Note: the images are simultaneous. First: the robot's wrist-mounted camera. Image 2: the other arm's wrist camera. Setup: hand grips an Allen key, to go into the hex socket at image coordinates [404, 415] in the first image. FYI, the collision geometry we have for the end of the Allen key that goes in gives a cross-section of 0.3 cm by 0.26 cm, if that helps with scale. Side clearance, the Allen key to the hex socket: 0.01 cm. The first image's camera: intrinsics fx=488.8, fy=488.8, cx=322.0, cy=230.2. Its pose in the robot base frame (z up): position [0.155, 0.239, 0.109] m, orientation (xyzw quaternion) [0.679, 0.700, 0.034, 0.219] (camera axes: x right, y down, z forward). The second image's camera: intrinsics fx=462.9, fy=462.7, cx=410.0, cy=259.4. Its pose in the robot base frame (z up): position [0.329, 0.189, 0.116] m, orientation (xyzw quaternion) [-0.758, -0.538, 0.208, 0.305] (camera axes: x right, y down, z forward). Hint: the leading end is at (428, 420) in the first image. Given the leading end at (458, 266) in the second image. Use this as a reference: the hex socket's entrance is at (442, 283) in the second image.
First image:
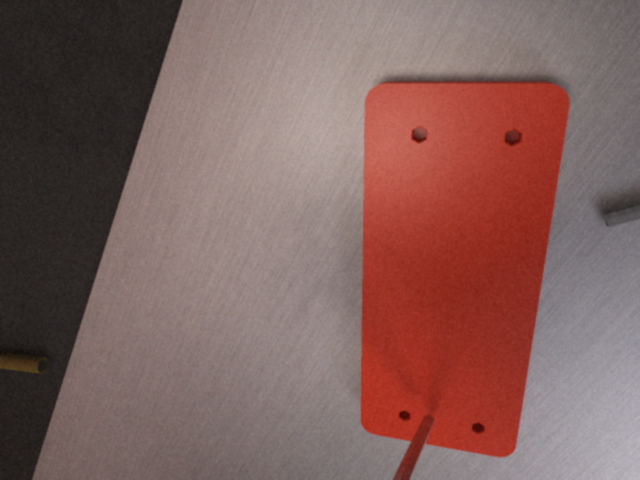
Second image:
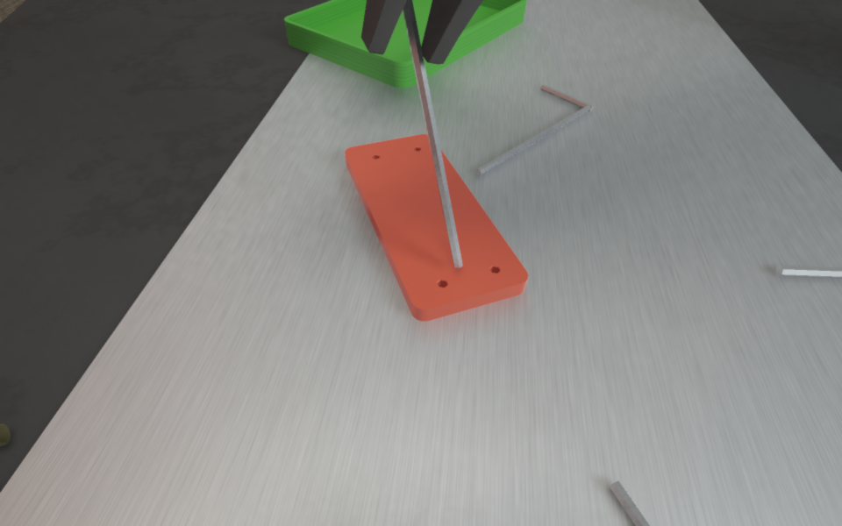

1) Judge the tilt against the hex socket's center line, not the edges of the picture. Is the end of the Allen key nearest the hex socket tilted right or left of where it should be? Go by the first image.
right
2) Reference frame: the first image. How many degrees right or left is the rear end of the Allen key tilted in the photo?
7° left.
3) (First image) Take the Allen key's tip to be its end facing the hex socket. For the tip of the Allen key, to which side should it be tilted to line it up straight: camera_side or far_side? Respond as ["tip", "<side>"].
["tip", "camera_side"]
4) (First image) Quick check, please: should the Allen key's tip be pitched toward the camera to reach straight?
Yes
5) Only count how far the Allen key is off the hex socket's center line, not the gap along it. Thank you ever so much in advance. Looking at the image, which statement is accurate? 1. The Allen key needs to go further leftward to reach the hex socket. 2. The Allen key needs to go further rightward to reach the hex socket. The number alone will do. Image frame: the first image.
1
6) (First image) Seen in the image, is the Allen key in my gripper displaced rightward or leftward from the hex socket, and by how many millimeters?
Rightward, 6.1 mm
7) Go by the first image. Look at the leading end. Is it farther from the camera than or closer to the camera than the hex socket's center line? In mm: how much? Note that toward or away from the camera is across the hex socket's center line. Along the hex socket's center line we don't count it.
2.9 mm closer
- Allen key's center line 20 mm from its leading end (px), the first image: (416, 447)
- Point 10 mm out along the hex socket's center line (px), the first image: (400, 444)
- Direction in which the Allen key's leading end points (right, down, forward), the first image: [0.33, 0.08, 0.94]
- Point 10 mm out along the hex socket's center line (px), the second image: (444, 261)
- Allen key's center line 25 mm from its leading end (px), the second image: (443, 191)
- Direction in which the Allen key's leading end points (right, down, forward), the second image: [0.21, 0.88, 0.42]
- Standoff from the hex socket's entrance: 3.0 mm
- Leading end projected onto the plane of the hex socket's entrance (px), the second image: (457, 272)
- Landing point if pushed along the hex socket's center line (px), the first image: (429, 411)
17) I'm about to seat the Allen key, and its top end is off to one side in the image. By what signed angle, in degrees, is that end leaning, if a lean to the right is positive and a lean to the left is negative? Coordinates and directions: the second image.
-16°
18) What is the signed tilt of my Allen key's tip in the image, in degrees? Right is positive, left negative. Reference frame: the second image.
16°
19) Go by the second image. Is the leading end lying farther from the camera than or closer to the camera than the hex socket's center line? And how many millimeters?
5.2 mm farther
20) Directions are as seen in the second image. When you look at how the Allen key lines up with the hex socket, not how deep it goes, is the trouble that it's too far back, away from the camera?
Yes
